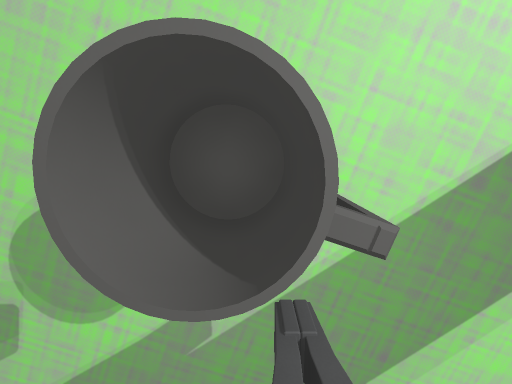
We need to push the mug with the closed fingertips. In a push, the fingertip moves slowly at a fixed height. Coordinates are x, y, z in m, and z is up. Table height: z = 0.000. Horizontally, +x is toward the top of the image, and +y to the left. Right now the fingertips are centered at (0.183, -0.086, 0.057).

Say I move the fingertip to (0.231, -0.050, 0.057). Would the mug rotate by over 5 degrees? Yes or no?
Yes
